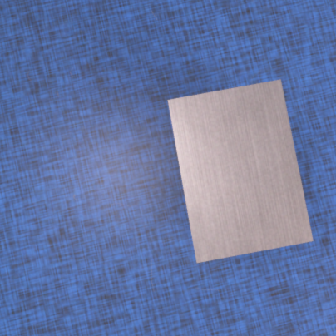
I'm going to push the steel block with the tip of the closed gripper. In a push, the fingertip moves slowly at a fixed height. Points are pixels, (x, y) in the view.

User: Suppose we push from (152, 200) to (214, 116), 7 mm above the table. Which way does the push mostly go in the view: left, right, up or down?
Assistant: up

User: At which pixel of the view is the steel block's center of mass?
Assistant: (237, 175)

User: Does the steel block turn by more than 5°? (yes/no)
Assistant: yes
